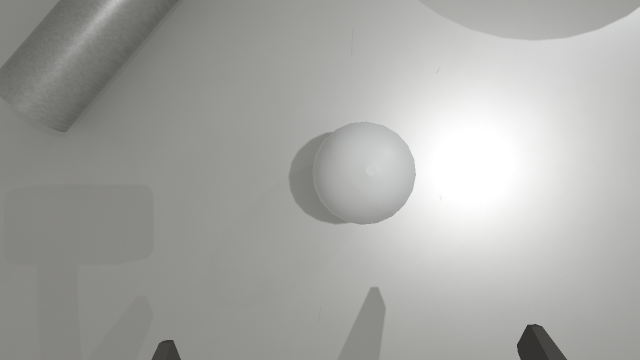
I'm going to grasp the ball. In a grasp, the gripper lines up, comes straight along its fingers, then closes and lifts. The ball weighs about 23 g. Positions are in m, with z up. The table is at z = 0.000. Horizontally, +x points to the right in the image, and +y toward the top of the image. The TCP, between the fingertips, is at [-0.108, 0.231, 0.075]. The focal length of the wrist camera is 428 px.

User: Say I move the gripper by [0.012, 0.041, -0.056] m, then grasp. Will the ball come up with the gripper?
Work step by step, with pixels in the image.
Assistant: Open fingertips: [248, 199] and [480, 191]
Their height above the table: 0.019 m
Way in: clear.
The fingers overlap it by 0.016 m from their tips.
Width at the pads: 0.039 m
Once gripped, the pads press on it about 20° from head-on.
Weight: about 23 g
Center of mass: [363, 173]
The pads can hold that.
Answer: Yes

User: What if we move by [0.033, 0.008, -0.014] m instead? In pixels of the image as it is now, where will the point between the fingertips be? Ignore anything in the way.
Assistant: [451, 298]

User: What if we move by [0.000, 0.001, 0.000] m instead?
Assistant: [351, 338]

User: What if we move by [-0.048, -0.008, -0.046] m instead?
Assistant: [213, 321]

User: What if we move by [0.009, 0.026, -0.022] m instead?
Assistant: [370, 241]

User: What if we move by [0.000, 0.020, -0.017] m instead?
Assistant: [346, 260]
